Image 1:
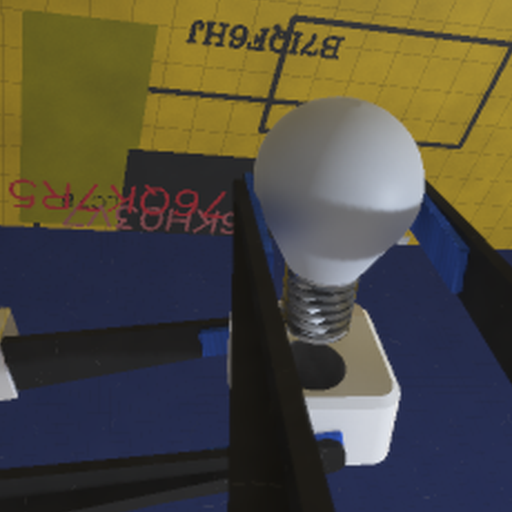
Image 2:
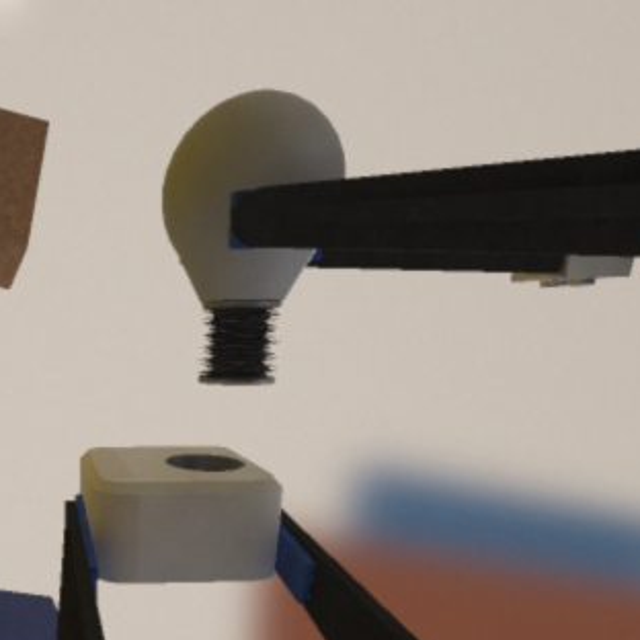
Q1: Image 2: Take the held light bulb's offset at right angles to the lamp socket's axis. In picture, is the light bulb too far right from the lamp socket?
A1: Yes
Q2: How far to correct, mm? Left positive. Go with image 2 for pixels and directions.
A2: 6 mm
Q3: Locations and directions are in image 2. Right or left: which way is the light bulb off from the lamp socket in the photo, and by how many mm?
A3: Right, 6 mm
